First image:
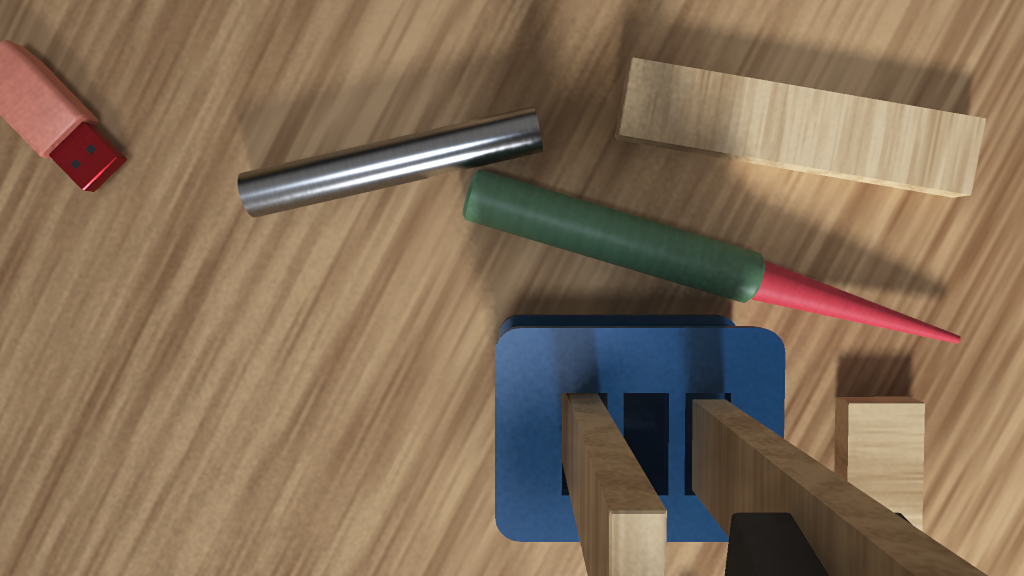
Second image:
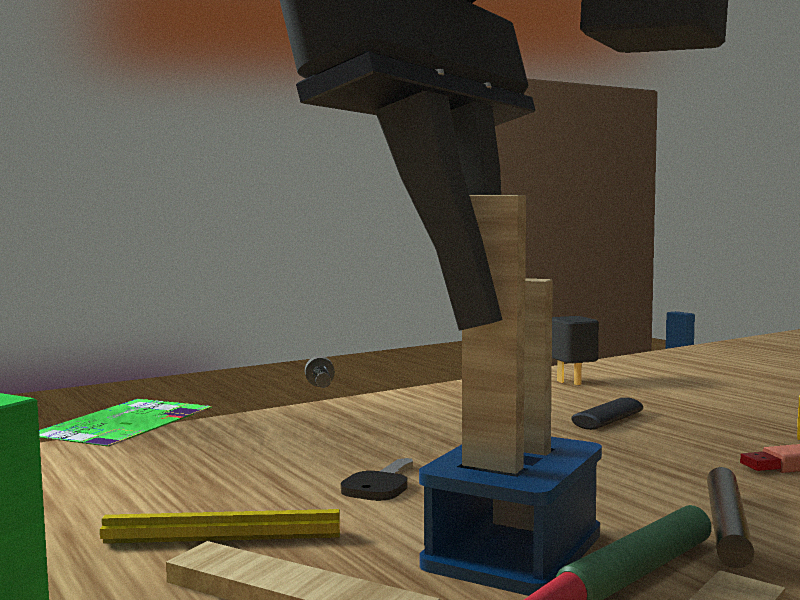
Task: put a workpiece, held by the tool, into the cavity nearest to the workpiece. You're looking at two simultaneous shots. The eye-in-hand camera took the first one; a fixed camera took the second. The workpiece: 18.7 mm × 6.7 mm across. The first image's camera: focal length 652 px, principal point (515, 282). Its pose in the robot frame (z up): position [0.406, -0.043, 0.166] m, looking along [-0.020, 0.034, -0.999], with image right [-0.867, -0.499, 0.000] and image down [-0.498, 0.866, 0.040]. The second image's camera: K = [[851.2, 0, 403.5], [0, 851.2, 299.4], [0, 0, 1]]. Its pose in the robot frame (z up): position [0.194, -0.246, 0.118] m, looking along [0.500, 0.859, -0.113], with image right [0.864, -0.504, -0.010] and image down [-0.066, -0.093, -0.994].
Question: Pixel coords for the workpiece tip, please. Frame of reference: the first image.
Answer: (707, 444)
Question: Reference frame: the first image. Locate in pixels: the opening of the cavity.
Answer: (707, 444)
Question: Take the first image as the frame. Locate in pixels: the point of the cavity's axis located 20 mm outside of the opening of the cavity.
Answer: (740, 477)
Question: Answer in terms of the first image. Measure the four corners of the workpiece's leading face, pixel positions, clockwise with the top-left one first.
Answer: (692, 399), (724, 399), (723, 488), (691, 488)
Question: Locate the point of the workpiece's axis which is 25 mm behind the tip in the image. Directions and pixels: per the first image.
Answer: (751, 486)
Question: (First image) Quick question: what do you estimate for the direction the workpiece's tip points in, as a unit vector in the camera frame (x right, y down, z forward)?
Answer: [0.00, -0.04, 1.00]
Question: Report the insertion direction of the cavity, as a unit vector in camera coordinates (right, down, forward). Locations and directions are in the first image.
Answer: [0.00, -0.04, 1.00]
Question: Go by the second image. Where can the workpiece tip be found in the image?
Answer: (492, 467)
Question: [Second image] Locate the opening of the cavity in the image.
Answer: (492, 467)
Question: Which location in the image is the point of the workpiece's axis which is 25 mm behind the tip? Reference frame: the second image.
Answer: (492, 391)
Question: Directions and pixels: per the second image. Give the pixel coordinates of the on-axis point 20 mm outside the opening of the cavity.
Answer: (492, 407)
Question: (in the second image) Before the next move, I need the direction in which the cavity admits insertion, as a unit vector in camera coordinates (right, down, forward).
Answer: [0.01, 0.99, 0.11]
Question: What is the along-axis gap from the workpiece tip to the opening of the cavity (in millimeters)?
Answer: 0.2
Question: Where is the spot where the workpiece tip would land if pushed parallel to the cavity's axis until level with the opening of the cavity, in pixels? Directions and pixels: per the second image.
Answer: (492, 467)
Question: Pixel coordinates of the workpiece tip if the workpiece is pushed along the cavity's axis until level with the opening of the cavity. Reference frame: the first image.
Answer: (707, 443)
